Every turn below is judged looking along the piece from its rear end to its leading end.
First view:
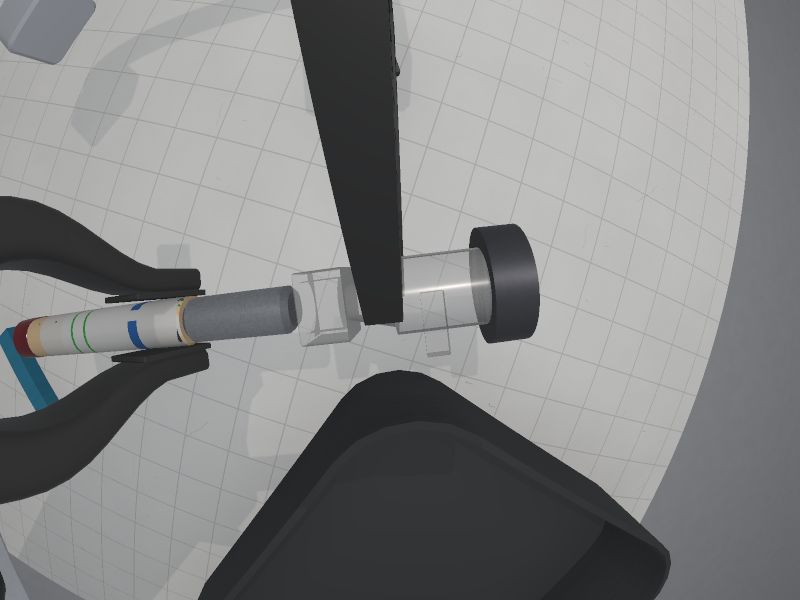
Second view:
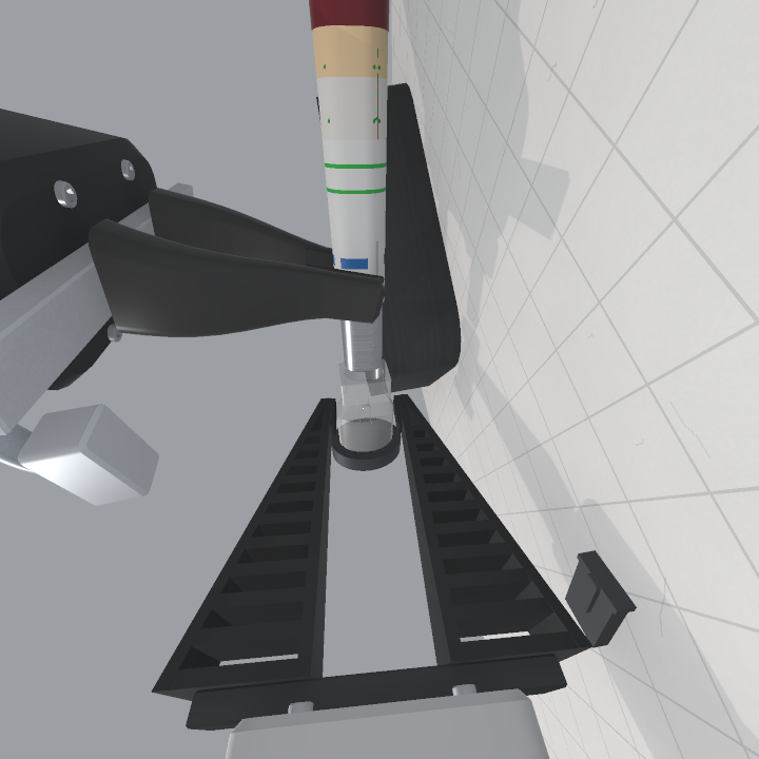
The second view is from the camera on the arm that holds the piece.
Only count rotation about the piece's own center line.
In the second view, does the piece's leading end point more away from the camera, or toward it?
toward

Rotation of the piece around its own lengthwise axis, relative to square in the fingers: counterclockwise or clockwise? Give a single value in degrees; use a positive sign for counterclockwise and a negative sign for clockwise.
-5

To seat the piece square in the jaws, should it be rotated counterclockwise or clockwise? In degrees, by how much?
counterclockwise, 5°
